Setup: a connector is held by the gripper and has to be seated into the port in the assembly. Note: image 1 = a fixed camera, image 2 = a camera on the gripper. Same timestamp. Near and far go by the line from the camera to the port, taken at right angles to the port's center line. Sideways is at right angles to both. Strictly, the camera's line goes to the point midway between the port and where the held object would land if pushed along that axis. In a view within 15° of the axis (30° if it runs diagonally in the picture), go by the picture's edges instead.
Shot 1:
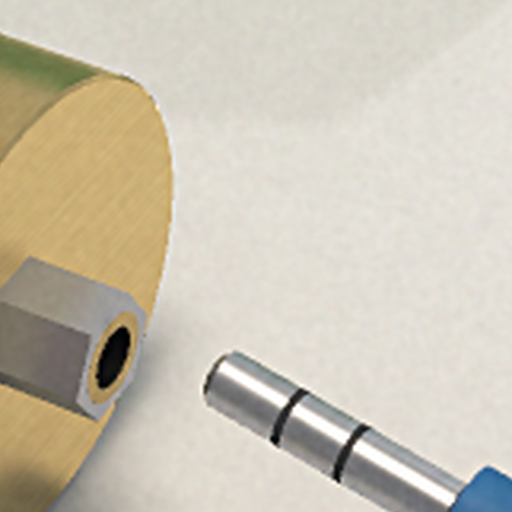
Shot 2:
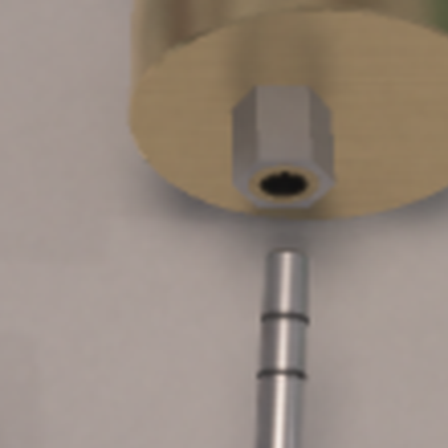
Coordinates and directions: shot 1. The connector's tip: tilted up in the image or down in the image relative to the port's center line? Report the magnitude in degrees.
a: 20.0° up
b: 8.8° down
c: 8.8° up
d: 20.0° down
c
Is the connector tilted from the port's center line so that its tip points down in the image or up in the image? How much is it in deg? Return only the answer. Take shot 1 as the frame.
8.8° up
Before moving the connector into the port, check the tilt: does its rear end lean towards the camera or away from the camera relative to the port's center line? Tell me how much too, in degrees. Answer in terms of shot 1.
4.4° away
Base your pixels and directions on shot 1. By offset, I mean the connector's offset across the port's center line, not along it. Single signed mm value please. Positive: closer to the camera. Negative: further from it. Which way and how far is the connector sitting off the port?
2.4
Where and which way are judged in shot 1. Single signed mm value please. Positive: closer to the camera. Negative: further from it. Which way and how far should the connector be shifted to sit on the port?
-2.4
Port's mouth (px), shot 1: (113, 357)
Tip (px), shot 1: (215, 374)
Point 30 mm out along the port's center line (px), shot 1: (364, 453)
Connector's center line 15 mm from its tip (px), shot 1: (337, 444)
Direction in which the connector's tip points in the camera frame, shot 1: [-0.85, -0.40, 0.35]
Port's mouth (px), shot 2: (284, 184)
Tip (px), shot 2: (287, 253)
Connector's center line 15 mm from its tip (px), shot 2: (282, 362)
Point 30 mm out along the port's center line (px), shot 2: (290, 384)
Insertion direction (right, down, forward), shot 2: [-0.06, -0.89, 0.44]
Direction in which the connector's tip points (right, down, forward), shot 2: [0.02, -0.95, 0.31]
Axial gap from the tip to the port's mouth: 12.6 mm
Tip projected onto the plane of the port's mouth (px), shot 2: (284, 172)
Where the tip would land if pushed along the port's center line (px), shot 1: (111, 334)
